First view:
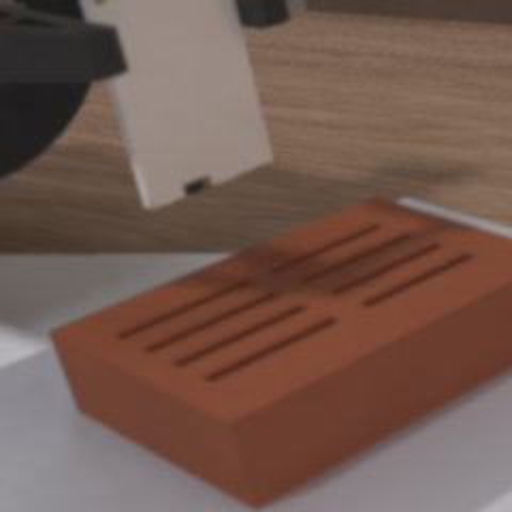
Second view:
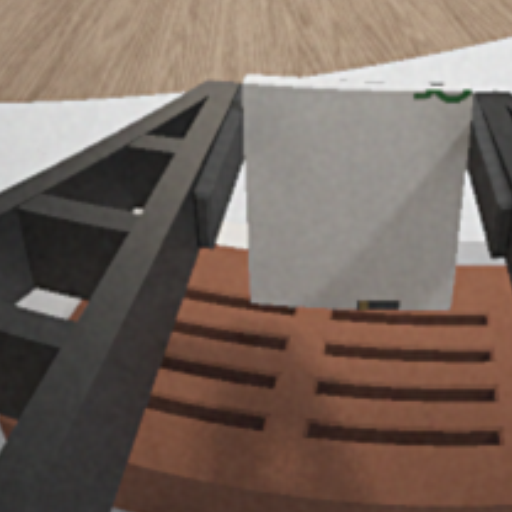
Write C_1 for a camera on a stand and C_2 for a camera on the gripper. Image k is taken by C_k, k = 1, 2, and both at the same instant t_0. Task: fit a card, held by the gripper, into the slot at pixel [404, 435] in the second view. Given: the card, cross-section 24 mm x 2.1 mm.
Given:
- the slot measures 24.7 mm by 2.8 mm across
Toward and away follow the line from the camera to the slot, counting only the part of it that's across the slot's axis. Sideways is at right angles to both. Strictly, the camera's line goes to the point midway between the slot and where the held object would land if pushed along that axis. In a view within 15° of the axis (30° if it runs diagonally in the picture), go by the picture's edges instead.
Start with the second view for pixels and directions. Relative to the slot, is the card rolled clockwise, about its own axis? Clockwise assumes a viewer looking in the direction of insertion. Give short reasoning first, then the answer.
Across its leading end, its midline runs from (252, 298) to (449, 305)
Matched to the slot, that would run from (253, 294) to (449, 309)
So it's rolled about 4° anticlockwise
Final answer: no
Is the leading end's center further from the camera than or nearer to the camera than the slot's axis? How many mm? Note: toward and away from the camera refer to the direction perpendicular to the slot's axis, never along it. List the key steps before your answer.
The second view: leading end at (350, 305), slot at (404, 435)
The first view: leading end at (211, 183), slot at (184, 307)
Let g be the gap along the axis, d the offset away from the second view's camera, and s the offset to the right in the second view
s ≈ -7.7 mm
In the second view it looks 16.7 mm out along the axis: 0.6 g + 0.8 d + 0.05 s = 16.7
In the first view it looks 18.0 mm out along the axis: 0.92 g - 0.34 d - 0.18 s = 18.0
Solving: g = 20.3 mm, d = 6.1 mm
Final answer: 6.1 mm further
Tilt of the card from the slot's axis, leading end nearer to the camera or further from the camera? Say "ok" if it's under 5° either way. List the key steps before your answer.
If it were straight, the card would be seen about 47° from end-on
It's seen about 47° from end-on
Its top leans 47 - 47 = 0°
Final answer: ok
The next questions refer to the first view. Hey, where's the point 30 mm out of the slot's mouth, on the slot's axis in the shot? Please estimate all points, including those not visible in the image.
(130, 133)
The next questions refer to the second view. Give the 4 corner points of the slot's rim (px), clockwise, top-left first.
(309, 420), (499, 428), (500, 443), (306, 435)
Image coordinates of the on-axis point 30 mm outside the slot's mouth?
(419, 283)
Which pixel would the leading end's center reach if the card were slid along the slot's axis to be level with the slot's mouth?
(347, 401)
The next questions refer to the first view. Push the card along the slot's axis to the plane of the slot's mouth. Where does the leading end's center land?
(243, 298)
